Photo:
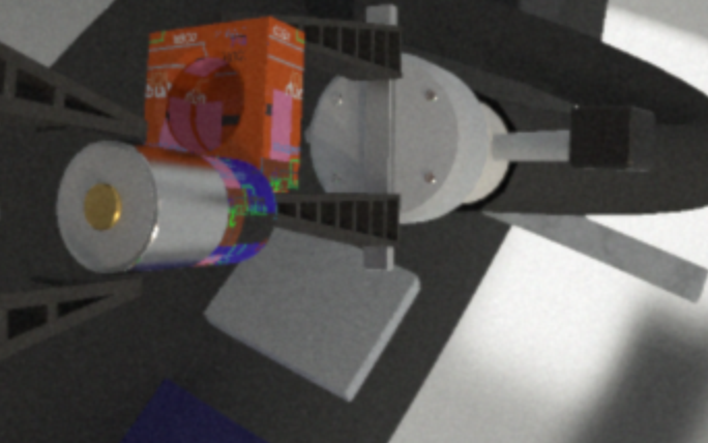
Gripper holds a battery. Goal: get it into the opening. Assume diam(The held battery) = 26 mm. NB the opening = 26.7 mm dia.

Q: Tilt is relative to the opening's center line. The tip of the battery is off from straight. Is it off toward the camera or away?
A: away
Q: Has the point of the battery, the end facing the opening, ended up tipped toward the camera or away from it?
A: Away from it
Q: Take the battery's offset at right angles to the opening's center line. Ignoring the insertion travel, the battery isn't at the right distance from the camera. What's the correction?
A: Move it farther from the camera.
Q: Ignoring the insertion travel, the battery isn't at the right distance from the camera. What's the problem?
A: It's too close to the camera.
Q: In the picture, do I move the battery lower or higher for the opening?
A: Move it higher in the picture.
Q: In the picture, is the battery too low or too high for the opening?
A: It's too low in the picture.
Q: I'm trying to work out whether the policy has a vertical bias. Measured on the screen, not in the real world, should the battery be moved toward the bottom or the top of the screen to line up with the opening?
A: Top
